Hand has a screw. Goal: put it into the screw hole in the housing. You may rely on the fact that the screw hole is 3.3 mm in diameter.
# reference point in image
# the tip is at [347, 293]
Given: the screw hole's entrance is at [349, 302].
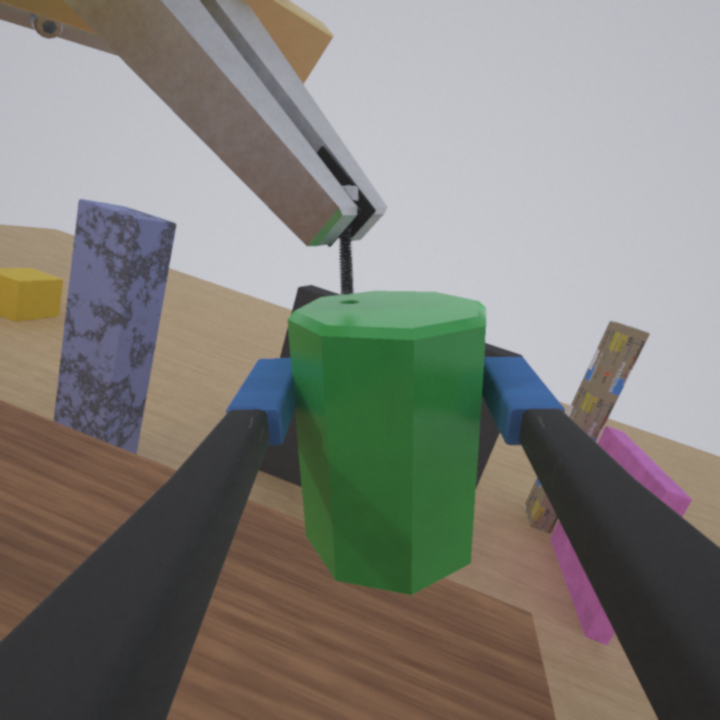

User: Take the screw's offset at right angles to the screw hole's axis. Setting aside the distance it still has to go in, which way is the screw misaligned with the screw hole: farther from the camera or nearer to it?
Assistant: Nearer

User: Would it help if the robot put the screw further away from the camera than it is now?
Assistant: Yes

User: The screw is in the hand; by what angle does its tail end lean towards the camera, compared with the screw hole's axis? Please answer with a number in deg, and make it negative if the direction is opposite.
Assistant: 0

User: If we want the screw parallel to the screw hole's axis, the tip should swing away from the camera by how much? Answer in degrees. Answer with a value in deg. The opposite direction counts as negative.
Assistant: 0

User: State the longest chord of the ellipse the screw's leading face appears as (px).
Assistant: 15 px

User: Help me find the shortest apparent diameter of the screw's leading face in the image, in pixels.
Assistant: 3 px

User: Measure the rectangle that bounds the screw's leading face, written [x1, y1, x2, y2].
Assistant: [340, 292, 354, 295]

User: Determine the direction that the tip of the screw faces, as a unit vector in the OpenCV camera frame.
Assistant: [0.03, 0.95, 0.32]

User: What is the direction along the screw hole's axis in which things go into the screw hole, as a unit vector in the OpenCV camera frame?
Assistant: [0.03, 0.95, 0.32]

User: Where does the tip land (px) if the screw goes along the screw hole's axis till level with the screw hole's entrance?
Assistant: [347, 306]
